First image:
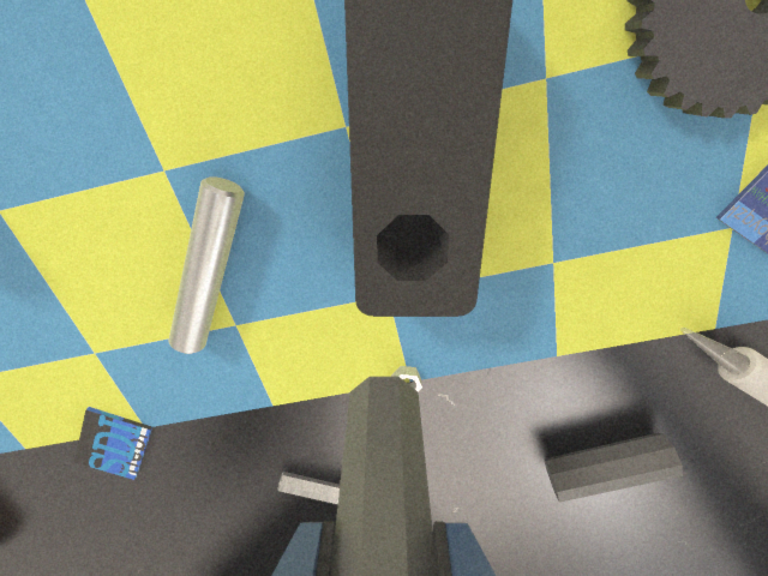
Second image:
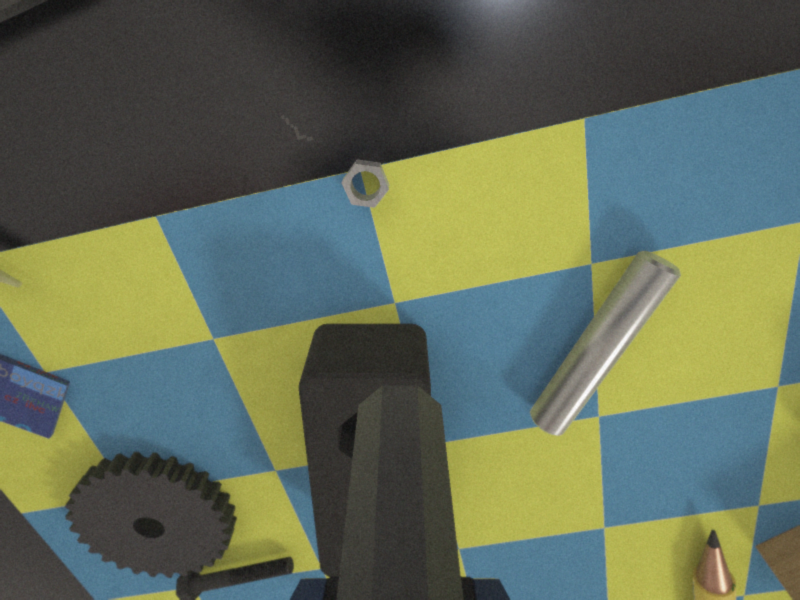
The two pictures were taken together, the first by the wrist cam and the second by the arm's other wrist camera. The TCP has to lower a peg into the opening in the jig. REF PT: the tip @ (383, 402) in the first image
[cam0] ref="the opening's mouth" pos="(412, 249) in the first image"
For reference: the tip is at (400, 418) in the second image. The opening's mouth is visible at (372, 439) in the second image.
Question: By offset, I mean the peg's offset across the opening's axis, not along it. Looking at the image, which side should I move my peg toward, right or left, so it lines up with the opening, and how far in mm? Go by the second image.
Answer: Left, 5.8 mm

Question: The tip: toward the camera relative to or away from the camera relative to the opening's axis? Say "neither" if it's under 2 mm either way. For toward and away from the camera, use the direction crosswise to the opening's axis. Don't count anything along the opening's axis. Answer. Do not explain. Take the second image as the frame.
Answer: toward

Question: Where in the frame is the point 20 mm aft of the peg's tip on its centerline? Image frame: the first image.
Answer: (383, 479)

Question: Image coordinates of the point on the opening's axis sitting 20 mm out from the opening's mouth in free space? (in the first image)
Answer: (418, 286)

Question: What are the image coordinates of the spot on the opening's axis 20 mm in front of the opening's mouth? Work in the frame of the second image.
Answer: (367, 504)

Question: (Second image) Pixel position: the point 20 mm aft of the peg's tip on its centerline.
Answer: (400, 507)

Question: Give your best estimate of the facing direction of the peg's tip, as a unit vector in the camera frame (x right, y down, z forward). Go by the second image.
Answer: [0.00, -0.47, 0.89]

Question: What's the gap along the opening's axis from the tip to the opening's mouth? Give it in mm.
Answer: 23.6 mm

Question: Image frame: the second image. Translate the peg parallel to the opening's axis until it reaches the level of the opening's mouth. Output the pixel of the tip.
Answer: (400, 348)

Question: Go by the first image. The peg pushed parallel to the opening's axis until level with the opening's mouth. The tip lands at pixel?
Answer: (383, 341)

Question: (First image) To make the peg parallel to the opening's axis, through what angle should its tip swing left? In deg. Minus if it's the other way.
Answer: 0
